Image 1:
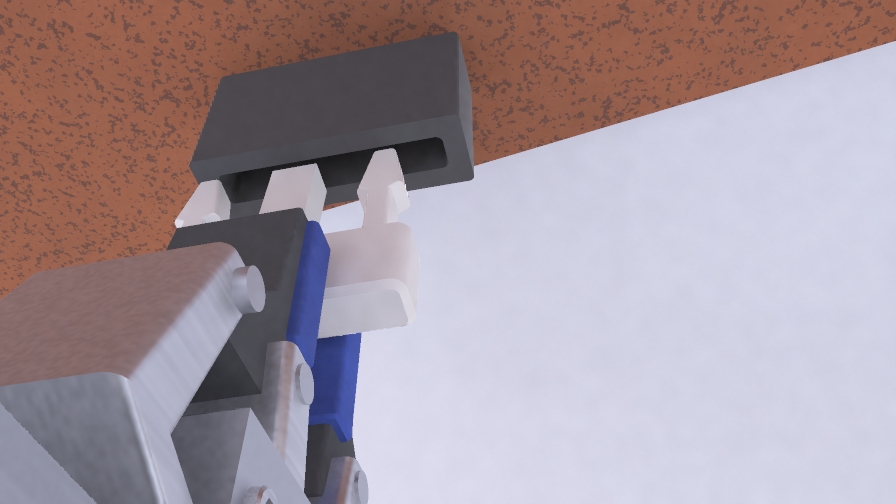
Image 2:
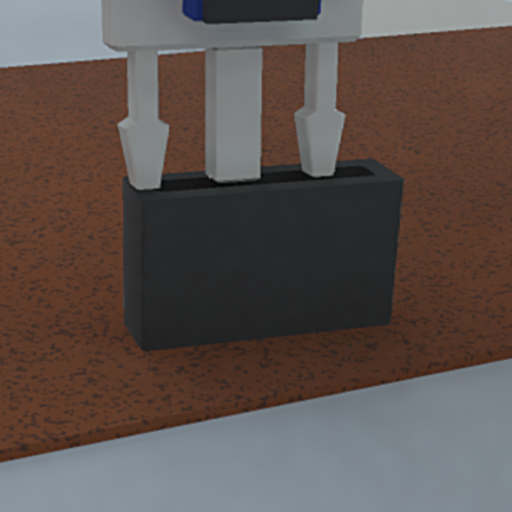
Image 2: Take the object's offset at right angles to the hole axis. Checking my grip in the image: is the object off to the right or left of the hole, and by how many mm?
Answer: Left, 5.2 mm

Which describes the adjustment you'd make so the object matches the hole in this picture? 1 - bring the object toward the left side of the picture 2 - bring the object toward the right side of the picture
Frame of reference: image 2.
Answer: 2

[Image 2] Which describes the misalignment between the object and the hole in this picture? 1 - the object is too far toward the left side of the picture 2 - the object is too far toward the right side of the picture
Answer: 1

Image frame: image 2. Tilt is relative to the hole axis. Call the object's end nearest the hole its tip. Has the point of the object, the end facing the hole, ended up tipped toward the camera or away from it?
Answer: Toward the camera

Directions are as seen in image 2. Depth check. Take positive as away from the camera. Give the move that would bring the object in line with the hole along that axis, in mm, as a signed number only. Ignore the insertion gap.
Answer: +2.1

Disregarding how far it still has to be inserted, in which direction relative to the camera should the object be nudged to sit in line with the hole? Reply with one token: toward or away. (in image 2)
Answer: away

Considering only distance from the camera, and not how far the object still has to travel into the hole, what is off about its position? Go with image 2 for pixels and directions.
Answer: It is too close to the camera
